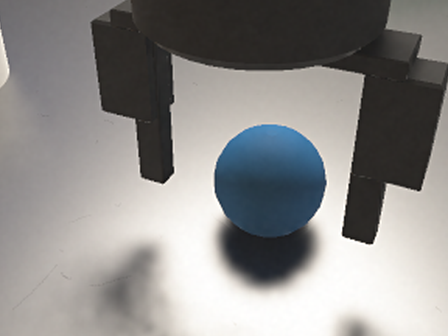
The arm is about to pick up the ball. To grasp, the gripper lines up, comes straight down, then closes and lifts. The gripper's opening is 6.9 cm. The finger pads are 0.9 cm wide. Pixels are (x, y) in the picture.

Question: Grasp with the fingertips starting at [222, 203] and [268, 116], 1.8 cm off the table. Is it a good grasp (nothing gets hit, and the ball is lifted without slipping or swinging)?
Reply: No.
